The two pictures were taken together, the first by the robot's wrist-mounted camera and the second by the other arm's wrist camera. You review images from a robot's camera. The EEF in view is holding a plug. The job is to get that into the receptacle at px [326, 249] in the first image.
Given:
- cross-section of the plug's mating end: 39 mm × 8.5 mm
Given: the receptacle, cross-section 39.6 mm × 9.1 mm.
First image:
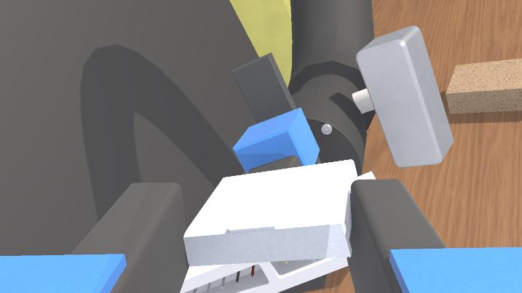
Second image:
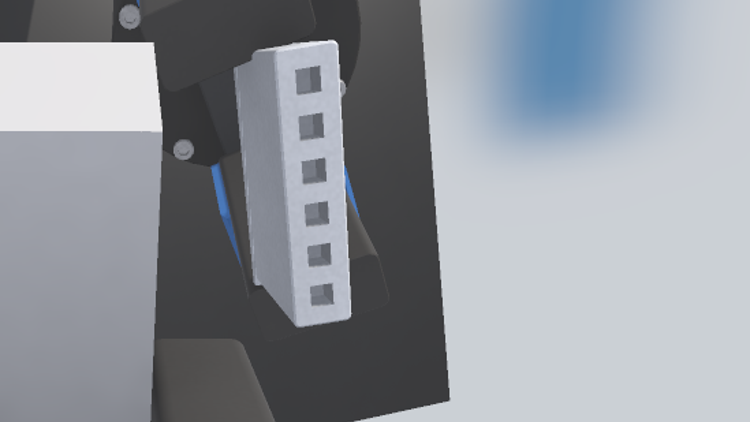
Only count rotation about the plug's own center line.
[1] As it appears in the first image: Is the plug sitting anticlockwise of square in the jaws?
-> yes
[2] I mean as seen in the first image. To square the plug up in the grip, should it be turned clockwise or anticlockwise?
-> clockwise
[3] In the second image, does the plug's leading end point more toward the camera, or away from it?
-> toward
